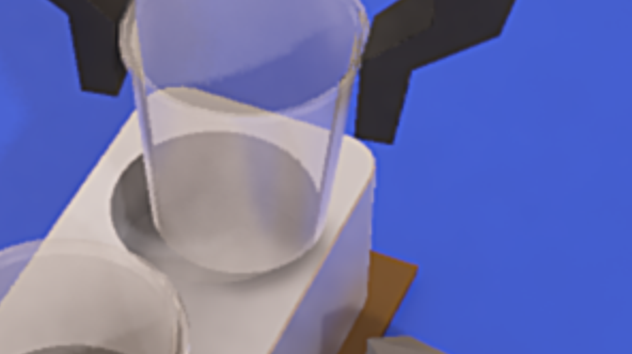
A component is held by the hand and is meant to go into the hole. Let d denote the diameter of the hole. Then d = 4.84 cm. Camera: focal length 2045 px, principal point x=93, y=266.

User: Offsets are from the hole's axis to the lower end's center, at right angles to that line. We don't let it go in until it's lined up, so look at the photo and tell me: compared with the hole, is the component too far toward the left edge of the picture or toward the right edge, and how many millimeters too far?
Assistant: Toward the right edge, 5.8 mm
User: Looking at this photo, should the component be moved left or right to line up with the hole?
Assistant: It should be moved left.
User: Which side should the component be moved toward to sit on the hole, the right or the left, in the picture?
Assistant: left
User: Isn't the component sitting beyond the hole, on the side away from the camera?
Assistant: No
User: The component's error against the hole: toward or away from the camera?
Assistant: Toward
